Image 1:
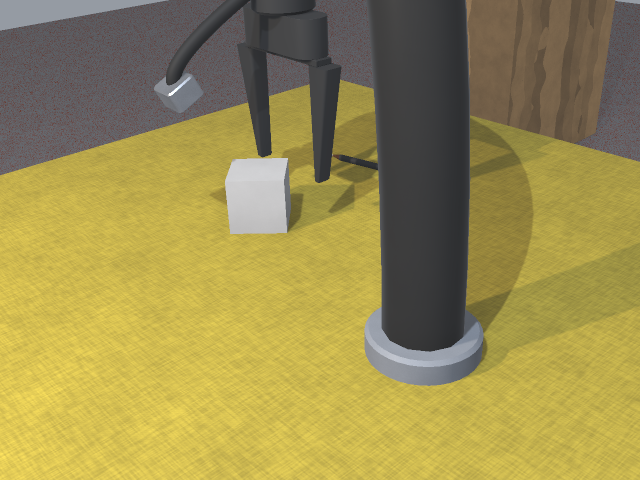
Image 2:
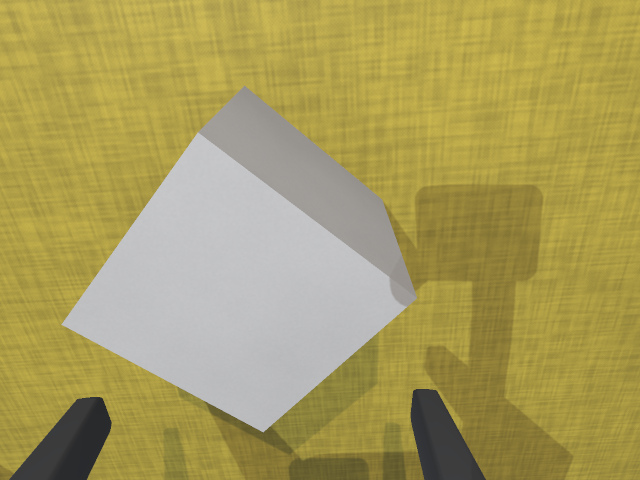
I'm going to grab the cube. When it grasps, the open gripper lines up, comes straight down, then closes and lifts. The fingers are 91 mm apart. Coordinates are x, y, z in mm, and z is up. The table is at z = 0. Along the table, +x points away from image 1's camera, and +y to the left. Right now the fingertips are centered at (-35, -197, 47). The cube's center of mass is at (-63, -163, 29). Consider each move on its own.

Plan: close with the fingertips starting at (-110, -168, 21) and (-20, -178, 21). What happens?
It's held firmly, and lifts cleanly.

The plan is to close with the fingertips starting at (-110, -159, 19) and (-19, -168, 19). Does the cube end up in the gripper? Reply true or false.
true

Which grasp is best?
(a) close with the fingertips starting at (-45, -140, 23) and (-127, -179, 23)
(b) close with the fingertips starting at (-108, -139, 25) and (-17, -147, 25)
(b)

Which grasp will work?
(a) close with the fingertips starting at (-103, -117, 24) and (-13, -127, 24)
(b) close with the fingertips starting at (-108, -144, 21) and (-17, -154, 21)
(b)

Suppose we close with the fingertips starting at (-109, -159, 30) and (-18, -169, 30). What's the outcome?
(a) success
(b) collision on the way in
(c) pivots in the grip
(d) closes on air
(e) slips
a

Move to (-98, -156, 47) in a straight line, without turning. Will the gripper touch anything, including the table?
Yes

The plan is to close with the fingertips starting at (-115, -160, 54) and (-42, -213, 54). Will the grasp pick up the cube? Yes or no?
No

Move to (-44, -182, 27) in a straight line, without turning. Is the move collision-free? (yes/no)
yes

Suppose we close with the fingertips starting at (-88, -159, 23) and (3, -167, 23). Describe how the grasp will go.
A finger hits the cube on the way in.

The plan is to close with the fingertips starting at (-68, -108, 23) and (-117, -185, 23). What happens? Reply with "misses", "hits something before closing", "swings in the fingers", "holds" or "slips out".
slips out

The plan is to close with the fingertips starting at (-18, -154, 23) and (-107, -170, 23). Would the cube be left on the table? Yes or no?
No

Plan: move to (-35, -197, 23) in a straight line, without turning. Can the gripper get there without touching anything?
Yes
